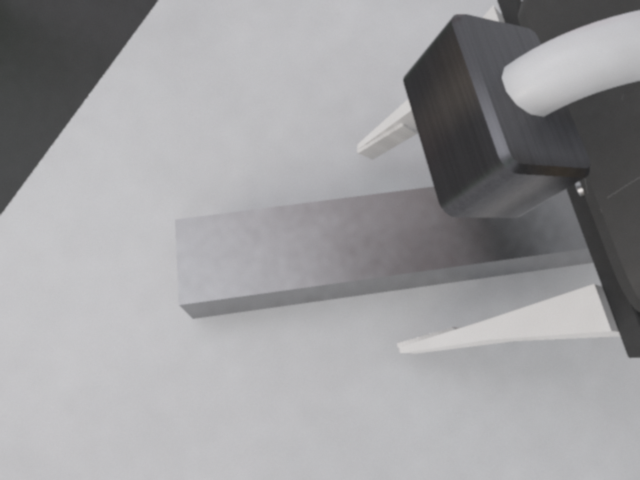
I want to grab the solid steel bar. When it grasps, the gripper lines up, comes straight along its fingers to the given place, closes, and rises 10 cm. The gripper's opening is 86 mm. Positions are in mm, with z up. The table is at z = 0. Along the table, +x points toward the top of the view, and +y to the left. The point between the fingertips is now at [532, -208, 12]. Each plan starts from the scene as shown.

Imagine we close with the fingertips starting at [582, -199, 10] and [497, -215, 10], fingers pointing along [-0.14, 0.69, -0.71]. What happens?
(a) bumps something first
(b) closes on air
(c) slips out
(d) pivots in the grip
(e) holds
e

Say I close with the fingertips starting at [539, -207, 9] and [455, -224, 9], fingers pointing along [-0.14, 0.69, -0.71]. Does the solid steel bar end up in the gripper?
No.
